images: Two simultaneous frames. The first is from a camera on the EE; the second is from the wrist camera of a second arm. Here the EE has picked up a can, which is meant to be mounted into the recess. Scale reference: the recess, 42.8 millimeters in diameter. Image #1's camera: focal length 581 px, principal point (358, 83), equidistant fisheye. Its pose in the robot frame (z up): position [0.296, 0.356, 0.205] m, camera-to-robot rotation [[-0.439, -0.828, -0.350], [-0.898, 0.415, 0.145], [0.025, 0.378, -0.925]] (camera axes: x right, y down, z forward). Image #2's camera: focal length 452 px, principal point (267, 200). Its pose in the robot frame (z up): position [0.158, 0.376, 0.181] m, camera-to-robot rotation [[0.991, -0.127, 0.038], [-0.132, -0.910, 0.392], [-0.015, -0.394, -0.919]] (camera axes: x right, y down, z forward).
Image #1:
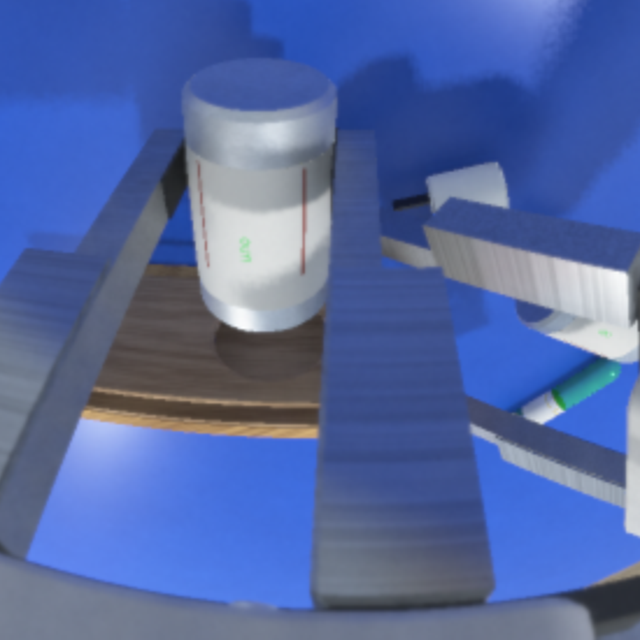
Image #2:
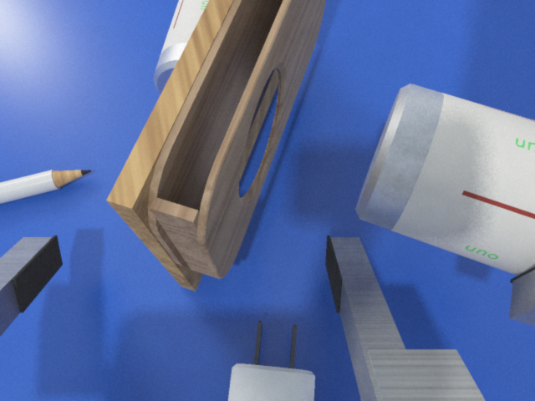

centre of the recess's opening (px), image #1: (271, 334)
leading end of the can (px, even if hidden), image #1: (264, 290)
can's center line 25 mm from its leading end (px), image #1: (262, 228)
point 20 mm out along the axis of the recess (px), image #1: (266, 296)
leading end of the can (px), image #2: (377, 150)
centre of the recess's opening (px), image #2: (264, 136)
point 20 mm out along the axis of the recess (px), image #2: (324, 153)
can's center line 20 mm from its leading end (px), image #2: (447, 174)
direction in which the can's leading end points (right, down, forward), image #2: [-0.93, -0.34, 0.16]
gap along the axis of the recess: 35 mm
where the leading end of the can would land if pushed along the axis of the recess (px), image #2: (260, 118)
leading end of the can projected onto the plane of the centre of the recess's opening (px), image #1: (274, 361)
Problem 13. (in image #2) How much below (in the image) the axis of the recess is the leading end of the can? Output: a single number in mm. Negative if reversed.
-5
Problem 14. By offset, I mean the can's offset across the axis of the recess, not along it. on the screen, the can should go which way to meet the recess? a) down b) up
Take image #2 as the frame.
a
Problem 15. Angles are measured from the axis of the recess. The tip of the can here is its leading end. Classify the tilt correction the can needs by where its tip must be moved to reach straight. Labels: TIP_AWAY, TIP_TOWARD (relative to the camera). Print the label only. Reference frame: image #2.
TIP_TOWARD
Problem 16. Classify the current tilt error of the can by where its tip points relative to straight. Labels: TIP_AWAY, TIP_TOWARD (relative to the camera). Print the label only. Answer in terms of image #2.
TIP_AWAY
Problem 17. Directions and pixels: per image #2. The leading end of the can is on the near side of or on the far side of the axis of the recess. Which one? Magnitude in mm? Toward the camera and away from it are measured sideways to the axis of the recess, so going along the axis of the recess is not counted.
13 mm to the near side
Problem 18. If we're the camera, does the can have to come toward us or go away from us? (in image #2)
away from us
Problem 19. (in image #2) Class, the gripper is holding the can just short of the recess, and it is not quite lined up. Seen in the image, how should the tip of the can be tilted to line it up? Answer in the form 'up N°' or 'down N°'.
down 3°
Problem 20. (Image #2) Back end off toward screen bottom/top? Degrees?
Toward screen bottom, 3°
